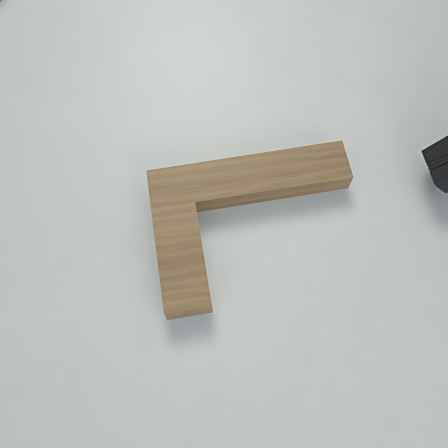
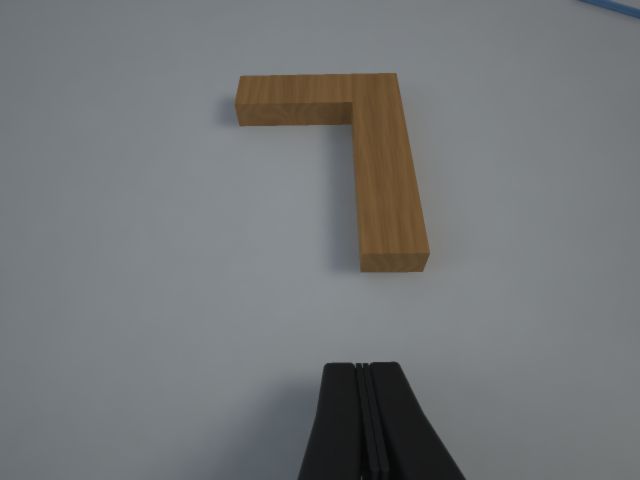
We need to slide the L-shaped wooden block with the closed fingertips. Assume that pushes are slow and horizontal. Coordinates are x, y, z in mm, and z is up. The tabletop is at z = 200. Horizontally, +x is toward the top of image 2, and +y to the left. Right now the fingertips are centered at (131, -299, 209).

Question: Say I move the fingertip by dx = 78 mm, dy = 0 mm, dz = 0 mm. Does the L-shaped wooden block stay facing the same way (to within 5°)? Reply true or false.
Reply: true
